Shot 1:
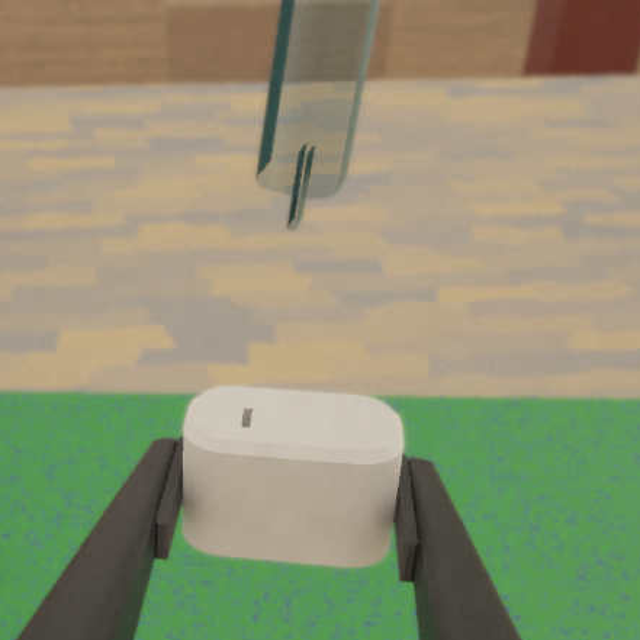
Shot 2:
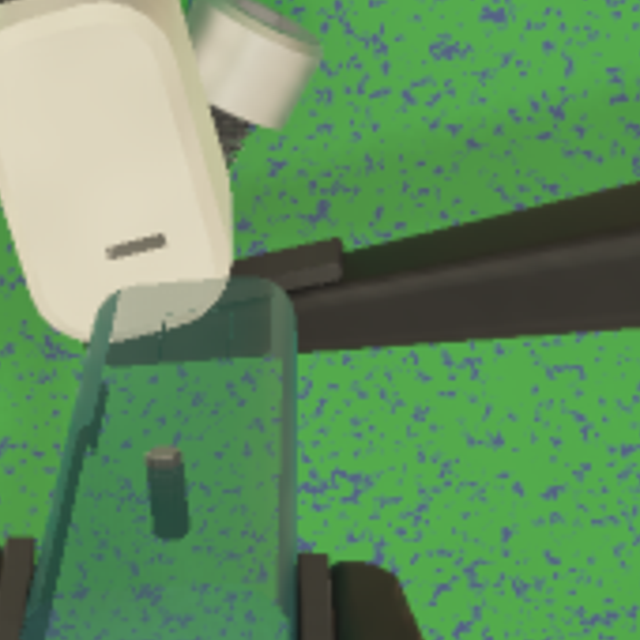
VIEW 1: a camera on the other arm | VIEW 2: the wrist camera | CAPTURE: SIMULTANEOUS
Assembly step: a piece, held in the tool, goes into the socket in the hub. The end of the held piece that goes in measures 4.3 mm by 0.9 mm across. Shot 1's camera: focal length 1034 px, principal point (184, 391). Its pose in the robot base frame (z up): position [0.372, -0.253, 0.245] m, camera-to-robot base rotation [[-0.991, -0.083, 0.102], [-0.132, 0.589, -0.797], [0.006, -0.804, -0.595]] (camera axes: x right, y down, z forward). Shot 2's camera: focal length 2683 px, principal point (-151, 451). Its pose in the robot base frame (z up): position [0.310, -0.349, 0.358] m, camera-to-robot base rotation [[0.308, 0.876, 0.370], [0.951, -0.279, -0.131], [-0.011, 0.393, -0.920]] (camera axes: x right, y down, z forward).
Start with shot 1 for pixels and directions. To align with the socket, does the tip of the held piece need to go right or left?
left
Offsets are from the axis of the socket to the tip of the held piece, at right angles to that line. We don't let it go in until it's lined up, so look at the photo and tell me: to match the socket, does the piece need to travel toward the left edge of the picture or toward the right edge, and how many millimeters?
Toward the left edge, 4.0 mm
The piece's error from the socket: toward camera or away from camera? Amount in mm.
Toward camera, 6.4 mm.
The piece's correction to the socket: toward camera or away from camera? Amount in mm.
Away from camera, 6.4 mm.
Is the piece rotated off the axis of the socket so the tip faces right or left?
left
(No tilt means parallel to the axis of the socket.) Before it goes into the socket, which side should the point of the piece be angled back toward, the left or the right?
It should be angled back toward the right.
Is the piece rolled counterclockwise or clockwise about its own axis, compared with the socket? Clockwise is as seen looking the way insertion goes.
clockwise
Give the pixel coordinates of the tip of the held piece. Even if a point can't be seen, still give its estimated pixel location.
(294, 224)
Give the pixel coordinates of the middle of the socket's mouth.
(246, 417)
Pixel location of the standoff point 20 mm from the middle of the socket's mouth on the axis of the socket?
(254, 261)
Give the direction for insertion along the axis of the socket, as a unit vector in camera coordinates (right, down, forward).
[-0.01, 0.87, 0.49]
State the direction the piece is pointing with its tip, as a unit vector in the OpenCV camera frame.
[-0.10, 0.86, 0.50]
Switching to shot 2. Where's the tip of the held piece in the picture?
(198, 316)
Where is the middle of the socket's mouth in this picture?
(136, 247)
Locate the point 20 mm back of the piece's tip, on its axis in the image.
(185, 423)
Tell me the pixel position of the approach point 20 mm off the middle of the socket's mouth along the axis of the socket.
(126, 354)
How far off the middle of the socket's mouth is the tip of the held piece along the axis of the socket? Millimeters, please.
26.8 mm
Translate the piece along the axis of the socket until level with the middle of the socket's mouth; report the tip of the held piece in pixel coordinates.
(203, 174)
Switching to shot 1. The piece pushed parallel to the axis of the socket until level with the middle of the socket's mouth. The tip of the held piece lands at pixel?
(279, 448)
